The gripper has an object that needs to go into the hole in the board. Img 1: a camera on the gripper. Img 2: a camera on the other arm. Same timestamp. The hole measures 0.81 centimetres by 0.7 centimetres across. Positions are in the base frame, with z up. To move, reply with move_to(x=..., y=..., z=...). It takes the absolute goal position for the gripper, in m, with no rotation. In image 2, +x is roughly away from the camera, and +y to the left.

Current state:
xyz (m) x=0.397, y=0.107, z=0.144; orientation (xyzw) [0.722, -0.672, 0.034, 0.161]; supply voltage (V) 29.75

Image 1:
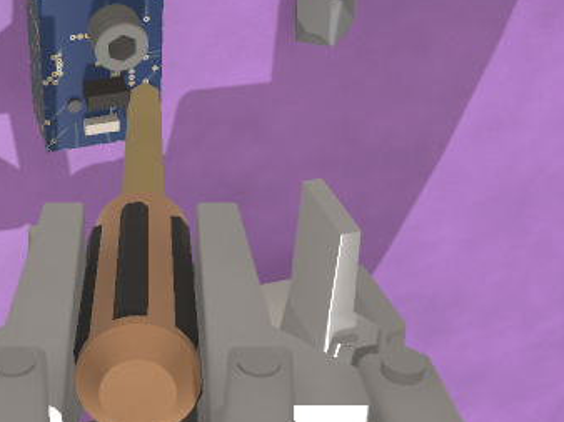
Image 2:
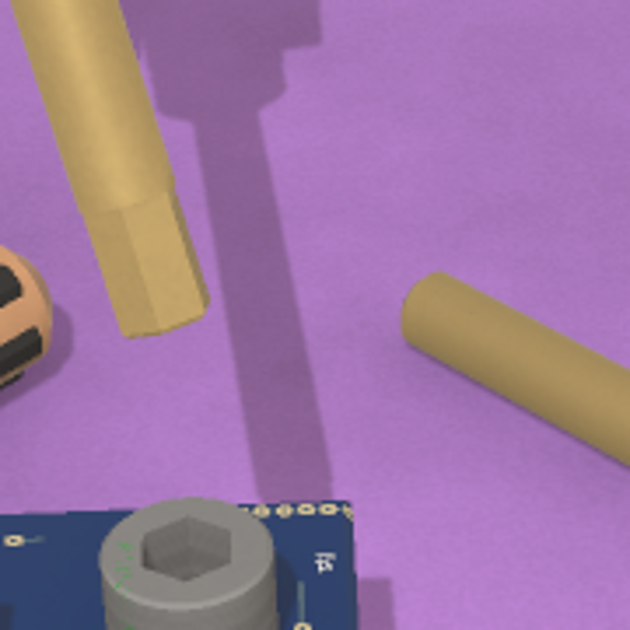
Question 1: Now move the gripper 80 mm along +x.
move_to(x=0.477, y=0.107, z=0.144)
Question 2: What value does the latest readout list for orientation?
[0.722, -0.672, 0.034, 0.161]
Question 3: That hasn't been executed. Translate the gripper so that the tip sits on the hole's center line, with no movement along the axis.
move_to(x=0.397, y=0.107, z=0.144)
